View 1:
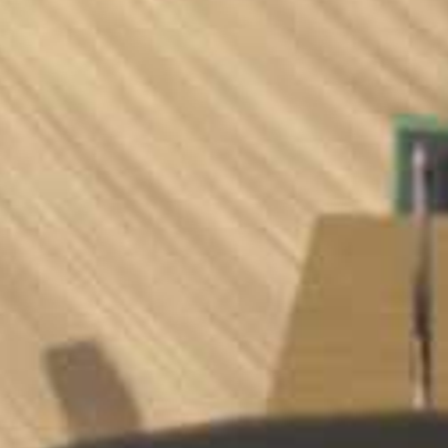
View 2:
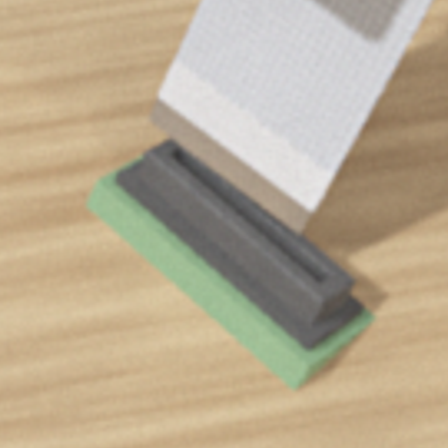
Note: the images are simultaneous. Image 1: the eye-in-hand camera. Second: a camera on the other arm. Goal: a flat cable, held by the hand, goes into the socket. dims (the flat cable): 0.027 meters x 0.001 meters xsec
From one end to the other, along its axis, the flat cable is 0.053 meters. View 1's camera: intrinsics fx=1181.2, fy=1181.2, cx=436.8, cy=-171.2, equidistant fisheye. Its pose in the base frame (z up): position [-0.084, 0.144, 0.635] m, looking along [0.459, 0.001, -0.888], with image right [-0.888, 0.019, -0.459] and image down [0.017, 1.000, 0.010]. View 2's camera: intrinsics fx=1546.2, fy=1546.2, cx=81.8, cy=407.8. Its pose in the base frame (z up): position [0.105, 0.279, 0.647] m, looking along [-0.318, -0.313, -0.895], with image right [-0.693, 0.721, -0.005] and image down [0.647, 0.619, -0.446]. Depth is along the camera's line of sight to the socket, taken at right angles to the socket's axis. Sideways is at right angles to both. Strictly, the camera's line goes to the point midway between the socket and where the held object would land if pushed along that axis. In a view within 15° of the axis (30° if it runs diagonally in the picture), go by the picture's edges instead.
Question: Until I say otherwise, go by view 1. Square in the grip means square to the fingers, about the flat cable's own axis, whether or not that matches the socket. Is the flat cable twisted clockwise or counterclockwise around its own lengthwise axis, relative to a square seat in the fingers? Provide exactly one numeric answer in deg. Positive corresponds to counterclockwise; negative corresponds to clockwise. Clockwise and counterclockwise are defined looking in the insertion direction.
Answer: +4

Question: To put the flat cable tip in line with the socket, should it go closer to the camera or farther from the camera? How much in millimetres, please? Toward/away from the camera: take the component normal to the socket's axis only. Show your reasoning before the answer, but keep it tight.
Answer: View 1: tip at (424, 220), socket at (423, 249)
View 2: tip at (224, 175), socket at (249, 212)
Let g be the gap along the axis, d the offset away from view 1's camera, and s the offset to the right in view 1
s ≈ -2.4 mm
In view 1 it looks -4.2 mm out along the axis: 0.41 g + 0.91 d + 0.01 s = -4.2
In view 2 it looks 3.5 mm out along the axis: 0.74 g - 0.54 d + 0.4 s = 3.5
Solving: g = 2.0 mm, d = -5.5 mm
So: Farther, 5.5 mm

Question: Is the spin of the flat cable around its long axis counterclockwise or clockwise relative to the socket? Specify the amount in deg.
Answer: Counterclockwise, 5°
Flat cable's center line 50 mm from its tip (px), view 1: (423, 357)
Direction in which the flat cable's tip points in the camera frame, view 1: [-0.01, -0.02, 1.00]
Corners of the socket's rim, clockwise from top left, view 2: (170, 153), (181, 147), (332, 274), (320, 281)
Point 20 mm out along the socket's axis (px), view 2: (294, 102)
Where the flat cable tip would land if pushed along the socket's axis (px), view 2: (220, 185)
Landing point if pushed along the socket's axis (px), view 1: (426, 216)

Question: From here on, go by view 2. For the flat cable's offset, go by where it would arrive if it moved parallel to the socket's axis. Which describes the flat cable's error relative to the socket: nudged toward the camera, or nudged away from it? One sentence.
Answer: It's nudged away from the camera.

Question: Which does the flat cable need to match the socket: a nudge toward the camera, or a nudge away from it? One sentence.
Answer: It needs a nudge toward the camera.

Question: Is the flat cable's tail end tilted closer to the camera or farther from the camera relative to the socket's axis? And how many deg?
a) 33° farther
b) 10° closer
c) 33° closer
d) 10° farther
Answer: d

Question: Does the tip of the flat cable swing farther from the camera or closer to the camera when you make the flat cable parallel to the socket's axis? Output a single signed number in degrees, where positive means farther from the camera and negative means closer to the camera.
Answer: +10
